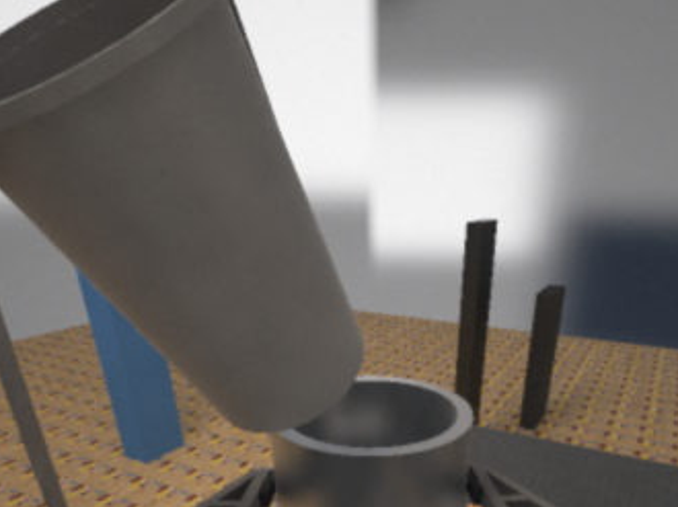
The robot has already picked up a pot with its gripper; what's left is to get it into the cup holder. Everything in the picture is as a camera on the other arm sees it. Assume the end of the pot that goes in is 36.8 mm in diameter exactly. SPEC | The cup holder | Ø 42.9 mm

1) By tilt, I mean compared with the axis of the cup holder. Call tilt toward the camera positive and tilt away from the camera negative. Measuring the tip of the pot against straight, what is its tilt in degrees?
-27°
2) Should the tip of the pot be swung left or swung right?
It should be swung left.
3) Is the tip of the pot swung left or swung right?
It's swung right.
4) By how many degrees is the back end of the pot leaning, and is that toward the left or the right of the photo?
20°, toward the left.
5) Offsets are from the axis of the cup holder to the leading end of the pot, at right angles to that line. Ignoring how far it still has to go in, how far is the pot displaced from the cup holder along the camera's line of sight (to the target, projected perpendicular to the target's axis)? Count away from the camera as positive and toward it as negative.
-3.6 mm
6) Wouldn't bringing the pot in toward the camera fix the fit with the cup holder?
No
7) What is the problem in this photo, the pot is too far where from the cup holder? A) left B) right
A
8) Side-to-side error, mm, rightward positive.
-19.3 mm
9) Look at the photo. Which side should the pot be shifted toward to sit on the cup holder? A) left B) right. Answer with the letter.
B
